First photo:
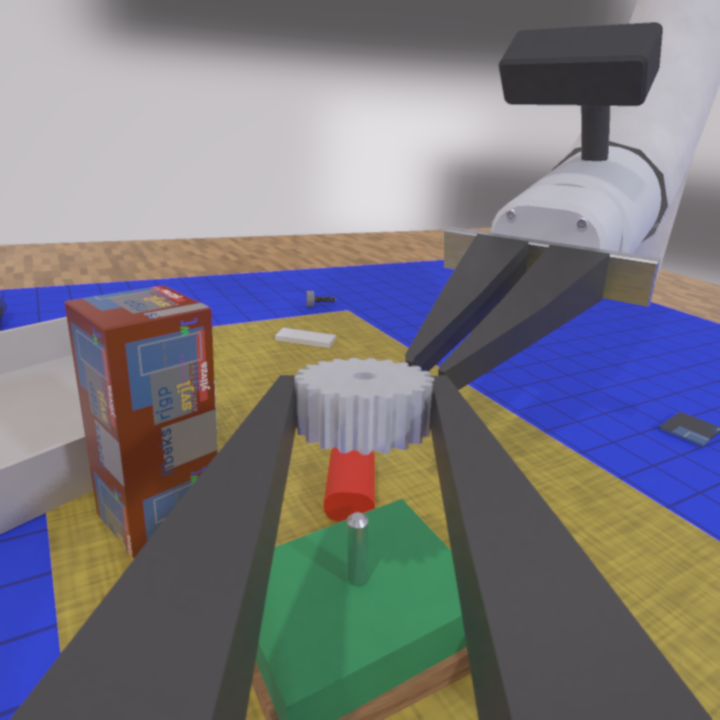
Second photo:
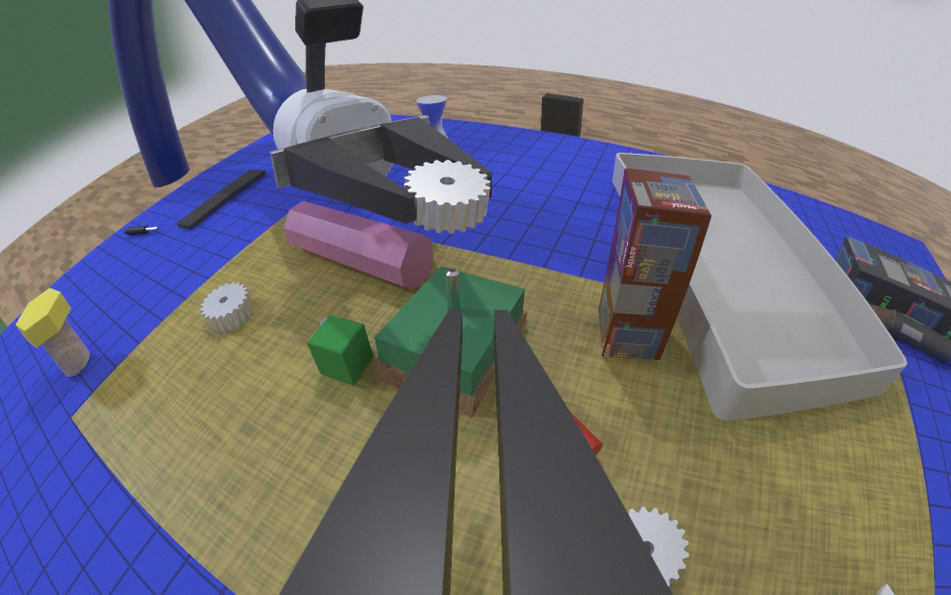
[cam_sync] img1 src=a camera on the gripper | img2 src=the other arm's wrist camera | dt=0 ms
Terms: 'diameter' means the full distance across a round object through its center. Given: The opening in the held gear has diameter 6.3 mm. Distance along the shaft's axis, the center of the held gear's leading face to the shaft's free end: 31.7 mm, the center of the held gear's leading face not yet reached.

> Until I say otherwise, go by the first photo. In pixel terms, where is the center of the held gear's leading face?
(363, 425)
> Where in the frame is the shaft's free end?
(357, 516)
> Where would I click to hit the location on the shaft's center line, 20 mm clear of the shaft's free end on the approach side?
(357, 459)
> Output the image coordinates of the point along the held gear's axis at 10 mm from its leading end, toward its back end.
(364, 388)
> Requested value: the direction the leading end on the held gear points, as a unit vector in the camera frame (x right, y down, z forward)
[-0.02, 0.96, 0.26]
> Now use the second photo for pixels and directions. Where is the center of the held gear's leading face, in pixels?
(445, 207)
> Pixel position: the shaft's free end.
(452, 270)
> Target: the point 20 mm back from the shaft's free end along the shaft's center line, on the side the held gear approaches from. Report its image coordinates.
(451, 232)
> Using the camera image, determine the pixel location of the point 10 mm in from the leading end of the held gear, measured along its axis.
(447, 188)
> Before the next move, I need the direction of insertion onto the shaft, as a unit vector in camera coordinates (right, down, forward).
[0.00, 0.79, 0.61]
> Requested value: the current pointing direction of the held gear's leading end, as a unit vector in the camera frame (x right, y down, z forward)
[-0.09, 0.68, 0.73]
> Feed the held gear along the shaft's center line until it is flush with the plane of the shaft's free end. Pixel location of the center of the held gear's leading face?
(447, 269)
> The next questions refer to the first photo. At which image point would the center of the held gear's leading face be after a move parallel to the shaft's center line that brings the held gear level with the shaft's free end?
(362, 520)
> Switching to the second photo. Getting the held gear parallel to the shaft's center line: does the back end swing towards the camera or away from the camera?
Away
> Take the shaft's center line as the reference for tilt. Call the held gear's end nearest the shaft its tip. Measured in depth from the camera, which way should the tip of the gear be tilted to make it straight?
Toward the camera
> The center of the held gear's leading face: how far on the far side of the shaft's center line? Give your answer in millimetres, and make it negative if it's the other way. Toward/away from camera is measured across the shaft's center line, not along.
0
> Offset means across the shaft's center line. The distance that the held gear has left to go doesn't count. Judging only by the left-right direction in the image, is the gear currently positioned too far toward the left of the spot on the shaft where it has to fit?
Yes
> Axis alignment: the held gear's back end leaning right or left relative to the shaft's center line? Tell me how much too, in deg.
Right, 5°
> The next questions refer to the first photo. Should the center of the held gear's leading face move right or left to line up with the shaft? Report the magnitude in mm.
Left, 1 mm
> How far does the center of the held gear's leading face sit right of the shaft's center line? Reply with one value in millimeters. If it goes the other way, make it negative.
+1
